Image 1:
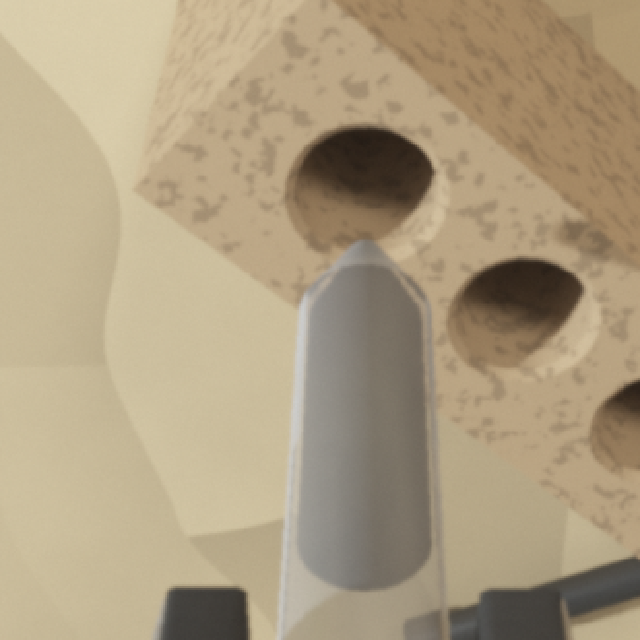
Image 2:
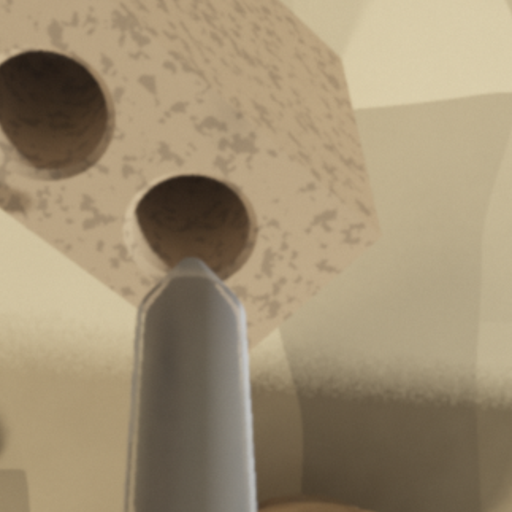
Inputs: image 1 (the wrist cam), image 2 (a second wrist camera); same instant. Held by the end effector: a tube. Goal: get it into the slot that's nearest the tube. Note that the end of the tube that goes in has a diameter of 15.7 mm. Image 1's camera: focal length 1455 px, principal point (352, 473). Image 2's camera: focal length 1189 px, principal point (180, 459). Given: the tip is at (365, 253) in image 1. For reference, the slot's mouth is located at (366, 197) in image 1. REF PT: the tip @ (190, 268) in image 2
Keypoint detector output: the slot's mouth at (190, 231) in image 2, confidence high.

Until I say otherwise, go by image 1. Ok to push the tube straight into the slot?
Yes. It's lined up and straight, so guide it straight in.

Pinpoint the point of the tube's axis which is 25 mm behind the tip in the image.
(365, 376)

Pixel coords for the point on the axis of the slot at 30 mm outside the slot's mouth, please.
(365, 333)

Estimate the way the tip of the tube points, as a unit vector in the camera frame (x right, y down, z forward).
[0.01, -0.66, 0.75]

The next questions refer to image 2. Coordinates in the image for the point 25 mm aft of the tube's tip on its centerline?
(190, 369)

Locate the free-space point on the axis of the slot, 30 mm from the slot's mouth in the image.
(190, 343)

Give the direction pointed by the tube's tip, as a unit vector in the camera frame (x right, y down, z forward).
[0.01, -0.66, 0.75]

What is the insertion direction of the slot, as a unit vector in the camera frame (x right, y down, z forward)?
[0.01, -0.66, 0.75]

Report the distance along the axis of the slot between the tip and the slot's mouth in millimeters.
12.0 mm

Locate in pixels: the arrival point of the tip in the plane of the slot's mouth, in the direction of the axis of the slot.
(191, 227)

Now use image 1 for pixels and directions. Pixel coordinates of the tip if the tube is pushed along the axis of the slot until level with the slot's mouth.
(366, 202)
